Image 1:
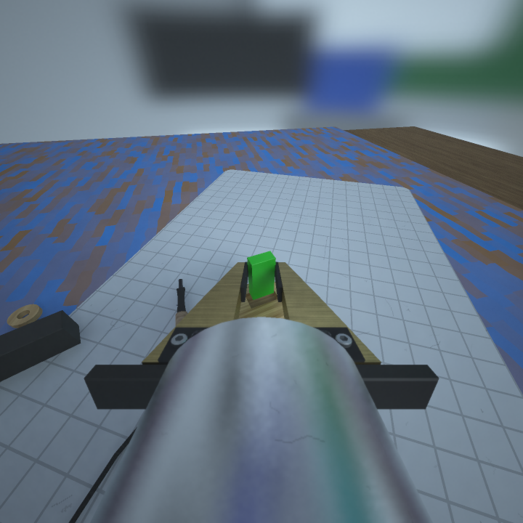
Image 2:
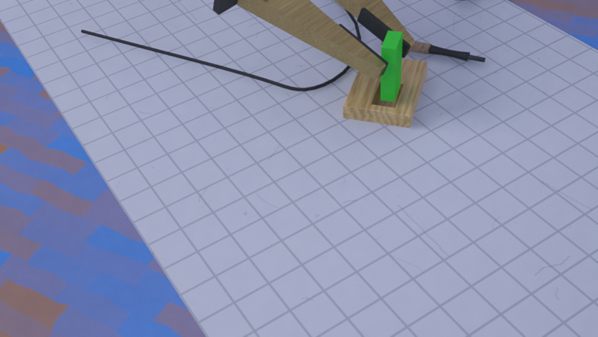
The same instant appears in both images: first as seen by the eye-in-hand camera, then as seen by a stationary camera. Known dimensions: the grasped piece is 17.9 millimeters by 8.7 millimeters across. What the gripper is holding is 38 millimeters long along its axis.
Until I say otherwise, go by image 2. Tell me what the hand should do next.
It's lined up and straight, so guide it straight in.

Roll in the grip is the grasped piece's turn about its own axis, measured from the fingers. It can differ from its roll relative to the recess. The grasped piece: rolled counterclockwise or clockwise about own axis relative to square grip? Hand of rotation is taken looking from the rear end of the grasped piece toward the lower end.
Counterclockwise

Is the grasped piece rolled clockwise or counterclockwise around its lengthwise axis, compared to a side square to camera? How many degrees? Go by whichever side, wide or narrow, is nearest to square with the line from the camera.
Clockwise, 12 degrees

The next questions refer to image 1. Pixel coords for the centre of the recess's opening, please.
x=261, y=296

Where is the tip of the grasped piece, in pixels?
x=261, y=292

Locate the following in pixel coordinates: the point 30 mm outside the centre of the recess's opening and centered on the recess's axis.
x=261, y=270

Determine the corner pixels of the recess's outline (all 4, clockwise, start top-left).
x=244, y=294, x=271, y=285, x=279, y=298, x=251, y=308

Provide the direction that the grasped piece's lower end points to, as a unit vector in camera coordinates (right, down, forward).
[0.00, 0.73, 0.68]

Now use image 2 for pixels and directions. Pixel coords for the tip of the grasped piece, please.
x=390, y=92

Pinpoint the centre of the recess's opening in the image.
x=387, y=94

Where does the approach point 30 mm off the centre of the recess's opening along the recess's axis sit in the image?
x=388, y=53

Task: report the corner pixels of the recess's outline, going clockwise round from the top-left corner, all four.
x=380, y=80, x=403, y=84, x=395, y=107, x=371, y=104

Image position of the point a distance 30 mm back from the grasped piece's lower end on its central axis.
x=391, y=51

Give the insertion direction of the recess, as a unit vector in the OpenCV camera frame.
[0.07, 0.72, 0.69]

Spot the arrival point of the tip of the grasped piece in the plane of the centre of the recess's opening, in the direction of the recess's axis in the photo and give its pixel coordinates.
x=390, y=95

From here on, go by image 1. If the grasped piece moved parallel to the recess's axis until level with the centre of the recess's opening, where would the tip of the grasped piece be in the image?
x=261, y=294

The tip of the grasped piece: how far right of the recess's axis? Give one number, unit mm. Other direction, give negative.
0
